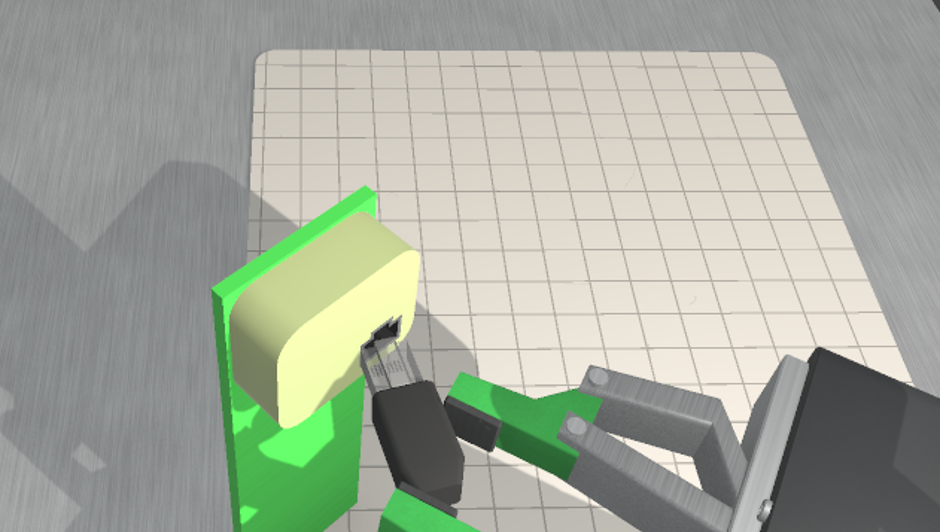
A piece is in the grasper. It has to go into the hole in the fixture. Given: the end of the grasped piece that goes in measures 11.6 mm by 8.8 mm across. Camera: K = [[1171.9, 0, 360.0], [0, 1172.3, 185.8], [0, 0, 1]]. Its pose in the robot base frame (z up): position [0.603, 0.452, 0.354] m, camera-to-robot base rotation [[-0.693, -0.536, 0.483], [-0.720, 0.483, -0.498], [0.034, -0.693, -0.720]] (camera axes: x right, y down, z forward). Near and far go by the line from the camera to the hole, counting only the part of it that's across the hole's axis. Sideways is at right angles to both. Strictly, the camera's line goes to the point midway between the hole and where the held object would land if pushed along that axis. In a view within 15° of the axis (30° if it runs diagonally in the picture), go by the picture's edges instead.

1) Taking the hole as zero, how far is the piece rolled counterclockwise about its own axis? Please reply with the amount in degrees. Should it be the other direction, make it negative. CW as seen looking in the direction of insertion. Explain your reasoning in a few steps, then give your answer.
Across its tip, its midline runs from [360, 358] to [406, 347]
Matched to the hole, that would run from [360, 358] to [406, 347]
So it's rolled about 0°
So: 0
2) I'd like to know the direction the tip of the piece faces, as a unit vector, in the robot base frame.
[0.88, -0.47, -0.09]
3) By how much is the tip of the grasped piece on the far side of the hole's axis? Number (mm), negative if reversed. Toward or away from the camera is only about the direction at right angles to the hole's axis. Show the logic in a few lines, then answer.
Tip at [383, 353], hole at [380, 341]
Gap along the axis ≈ 3.0 mm
Pushed straight in, it lands at [375, 345]
Its miss has a component of 1.3 px towards the camera
Scale that way ≈ 1.62 px/mm
Offset = 1.3 / 1.62 = 0.8 mm
So: -0.8
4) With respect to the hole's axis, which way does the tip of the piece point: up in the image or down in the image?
up
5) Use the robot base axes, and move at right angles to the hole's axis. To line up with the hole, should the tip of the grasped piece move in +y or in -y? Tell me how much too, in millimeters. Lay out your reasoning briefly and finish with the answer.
Move down in the image ≈ -1.7 mm, along [0.00, 0.88, -0.48]
Move away from the camera ≈ 0.8 mm, along [0.00, -0.48, -0.88]
y: -1.7 × 0.88 + 0.8 × -0.48 = -1.9 mm
So: -y, 1.9 mm
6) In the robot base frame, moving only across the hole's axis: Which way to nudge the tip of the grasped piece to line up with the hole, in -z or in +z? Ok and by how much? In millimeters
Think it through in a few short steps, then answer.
Move down in the image ≈ -1.7 mm, along [0.00, 0.88, -0.48]
Move away from the camera ≈ 0.8 mm, along [0.00, -0.48, -0.88]
z: -1.7 × -0.48 + 0.8 × -0.88 = 0.1 mm
So: +z, 0.1 mm
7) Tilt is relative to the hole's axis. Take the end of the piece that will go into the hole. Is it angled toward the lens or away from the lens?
Away from the lens
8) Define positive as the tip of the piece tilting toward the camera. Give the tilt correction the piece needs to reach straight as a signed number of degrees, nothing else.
19
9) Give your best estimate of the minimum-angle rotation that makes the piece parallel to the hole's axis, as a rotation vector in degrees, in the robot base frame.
[0, -5, 28]
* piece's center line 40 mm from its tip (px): [435, 487]
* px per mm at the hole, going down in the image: 4.1
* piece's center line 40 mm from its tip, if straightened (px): [506, 458]
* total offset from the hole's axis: 1.9 mm
